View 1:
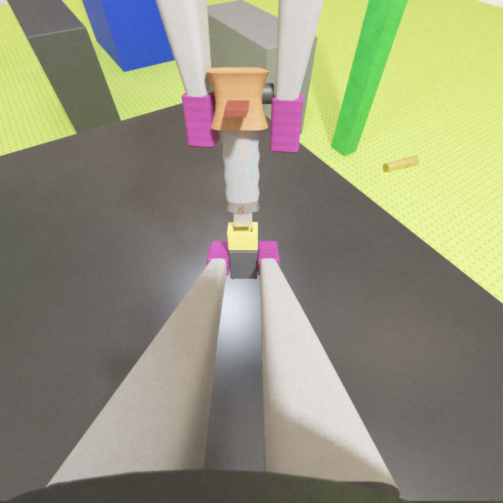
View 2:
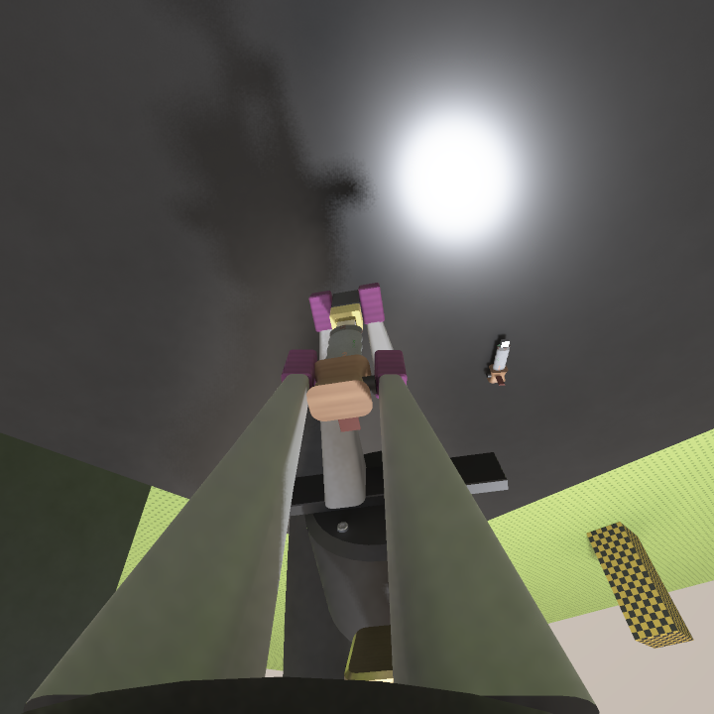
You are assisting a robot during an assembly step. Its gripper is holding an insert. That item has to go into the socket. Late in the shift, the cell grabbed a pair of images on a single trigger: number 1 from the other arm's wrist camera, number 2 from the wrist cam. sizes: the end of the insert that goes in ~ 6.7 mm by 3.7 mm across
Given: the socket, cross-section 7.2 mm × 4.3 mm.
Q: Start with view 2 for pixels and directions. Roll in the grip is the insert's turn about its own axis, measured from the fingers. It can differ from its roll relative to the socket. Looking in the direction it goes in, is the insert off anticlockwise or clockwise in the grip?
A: anticlockwise
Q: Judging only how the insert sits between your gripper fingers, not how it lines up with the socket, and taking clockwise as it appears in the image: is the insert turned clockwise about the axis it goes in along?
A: No
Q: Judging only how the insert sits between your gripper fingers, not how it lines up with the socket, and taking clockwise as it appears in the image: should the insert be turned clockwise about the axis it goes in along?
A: Yes
